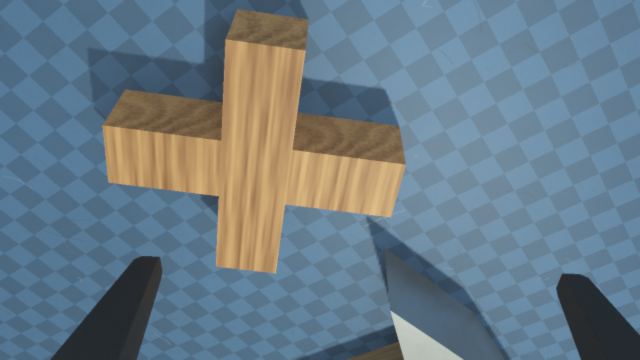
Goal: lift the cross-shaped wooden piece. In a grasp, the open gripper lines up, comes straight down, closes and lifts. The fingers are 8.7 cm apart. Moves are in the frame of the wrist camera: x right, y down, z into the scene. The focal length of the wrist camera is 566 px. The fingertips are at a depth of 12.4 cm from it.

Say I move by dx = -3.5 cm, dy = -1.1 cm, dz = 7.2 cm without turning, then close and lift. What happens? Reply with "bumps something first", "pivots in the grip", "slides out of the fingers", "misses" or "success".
success

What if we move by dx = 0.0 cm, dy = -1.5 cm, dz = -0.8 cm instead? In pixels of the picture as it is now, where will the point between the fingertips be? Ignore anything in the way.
[363, 207]

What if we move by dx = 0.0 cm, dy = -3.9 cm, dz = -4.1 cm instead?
[380, 50]

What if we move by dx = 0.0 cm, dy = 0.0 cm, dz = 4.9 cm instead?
[348, 246]

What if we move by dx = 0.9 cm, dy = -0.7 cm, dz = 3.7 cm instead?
[383, 225]

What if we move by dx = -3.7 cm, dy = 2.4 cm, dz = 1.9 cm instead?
[206, 355]

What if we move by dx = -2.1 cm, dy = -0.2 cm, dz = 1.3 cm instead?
[267, 256]

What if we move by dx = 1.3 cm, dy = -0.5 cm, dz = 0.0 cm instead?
[420, 252]
